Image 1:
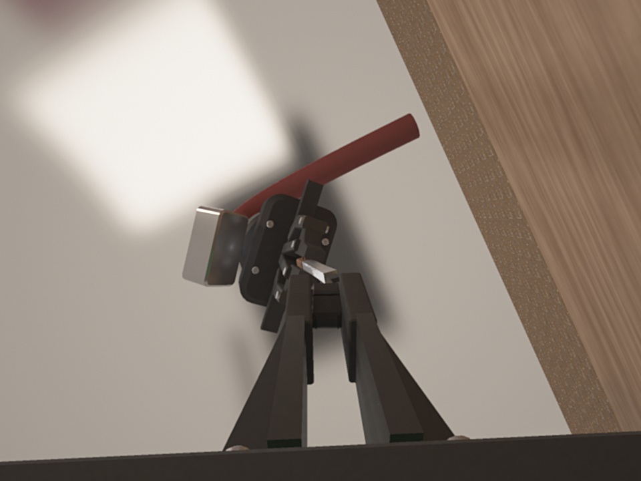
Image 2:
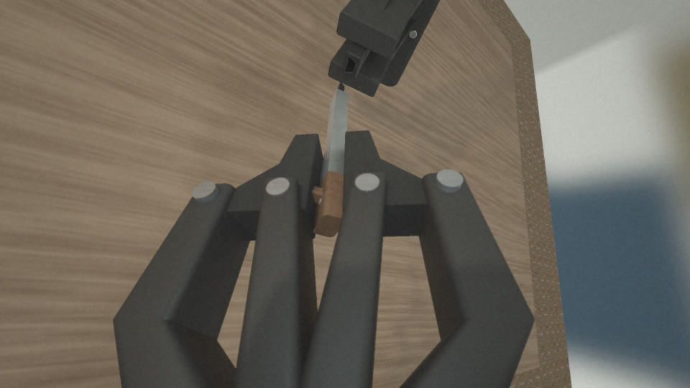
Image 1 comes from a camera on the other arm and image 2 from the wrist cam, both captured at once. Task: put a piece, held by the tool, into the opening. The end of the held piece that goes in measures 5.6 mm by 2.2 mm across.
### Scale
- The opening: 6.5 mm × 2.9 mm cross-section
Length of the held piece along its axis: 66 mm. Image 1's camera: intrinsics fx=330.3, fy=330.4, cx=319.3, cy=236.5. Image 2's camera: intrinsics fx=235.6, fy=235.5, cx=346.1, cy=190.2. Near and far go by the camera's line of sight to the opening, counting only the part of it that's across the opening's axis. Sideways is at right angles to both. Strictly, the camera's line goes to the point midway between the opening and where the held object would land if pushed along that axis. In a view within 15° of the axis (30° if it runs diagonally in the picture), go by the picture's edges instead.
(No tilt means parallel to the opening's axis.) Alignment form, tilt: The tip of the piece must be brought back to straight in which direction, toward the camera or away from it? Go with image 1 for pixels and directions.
The tip must be brought back 15° away from the camera.
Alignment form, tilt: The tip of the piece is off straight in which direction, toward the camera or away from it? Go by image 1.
The tip is off straight by 15° toward the camera.
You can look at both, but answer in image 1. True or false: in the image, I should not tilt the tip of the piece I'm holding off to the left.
False
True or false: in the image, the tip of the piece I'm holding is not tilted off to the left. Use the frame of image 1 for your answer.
True
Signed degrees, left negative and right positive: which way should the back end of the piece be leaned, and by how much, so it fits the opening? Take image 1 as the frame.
+17°
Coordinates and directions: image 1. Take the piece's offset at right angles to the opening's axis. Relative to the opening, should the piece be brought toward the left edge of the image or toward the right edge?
It should be brought toward the left edge.
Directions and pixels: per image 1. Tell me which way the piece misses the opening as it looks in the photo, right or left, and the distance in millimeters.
Right, 4.7 millimeters
